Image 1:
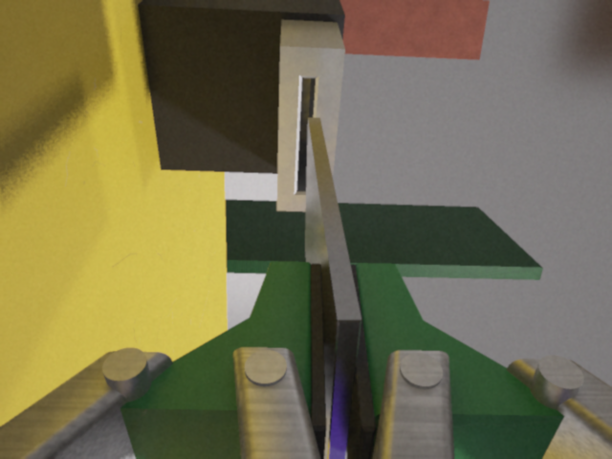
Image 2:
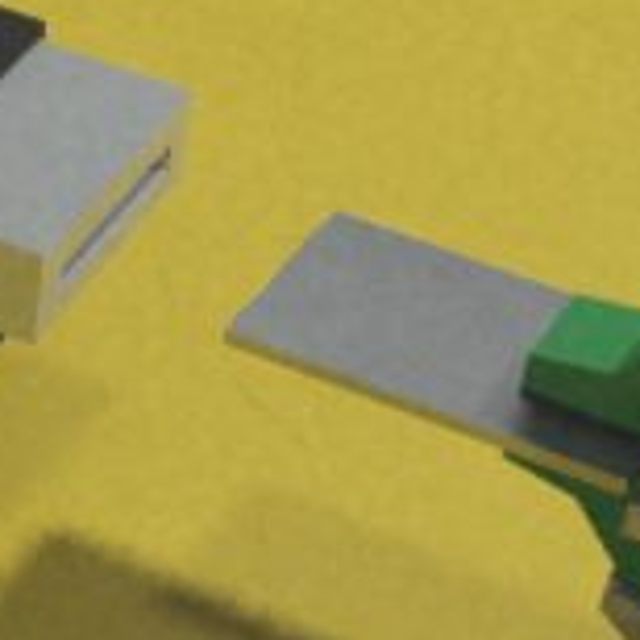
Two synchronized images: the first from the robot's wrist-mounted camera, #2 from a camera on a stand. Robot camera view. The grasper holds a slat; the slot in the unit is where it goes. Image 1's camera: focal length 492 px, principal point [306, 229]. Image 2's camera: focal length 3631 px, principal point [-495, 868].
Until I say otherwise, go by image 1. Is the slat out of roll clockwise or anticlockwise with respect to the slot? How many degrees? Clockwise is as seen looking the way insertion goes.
anticlockwise, 2°
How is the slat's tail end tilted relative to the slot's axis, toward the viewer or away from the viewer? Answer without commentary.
toward
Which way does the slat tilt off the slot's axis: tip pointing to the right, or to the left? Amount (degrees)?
left, 2°
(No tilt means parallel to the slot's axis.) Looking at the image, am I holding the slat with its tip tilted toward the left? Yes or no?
Yes
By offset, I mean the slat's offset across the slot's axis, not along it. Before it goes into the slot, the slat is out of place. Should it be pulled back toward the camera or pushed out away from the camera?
Pushed out
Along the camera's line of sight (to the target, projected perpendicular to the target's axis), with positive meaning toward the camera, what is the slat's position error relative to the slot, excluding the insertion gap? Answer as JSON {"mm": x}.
{"mm": 1}
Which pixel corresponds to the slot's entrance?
[305, 140]
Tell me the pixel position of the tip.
[311, 187]
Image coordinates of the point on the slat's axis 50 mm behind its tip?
[332, 352]
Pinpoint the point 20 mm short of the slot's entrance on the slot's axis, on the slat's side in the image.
[307, 177]
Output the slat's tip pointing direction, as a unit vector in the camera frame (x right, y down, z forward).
[-0.05, -0.55, 0.83]
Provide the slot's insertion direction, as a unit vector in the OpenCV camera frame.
[-0.03, -0.59, 0.81]
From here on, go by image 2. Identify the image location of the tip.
[278, 274]
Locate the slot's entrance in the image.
[116, 216]
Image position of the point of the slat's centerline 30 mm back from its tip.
[470, 345]
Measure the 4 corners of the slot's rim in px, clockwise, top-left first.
[168, 150], [165, 169], [62, 285], [64, 266]
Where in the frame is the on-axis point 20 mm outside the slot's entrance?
[240, 260]
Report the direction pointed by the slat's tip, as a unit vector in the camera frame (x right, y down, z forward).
[-0.81, -0.40, 0.43]
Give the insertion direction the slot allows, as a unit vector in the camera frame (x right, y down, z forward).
[-0.84, -0.38, 0.39]
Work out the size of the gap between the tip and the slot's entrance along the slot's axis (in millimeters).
27 mm
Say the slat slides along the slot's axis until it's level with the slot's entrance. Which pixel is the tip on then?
[112, 217]
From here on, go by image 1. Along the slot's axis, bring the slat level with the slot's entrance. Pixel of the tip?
[308, 136]
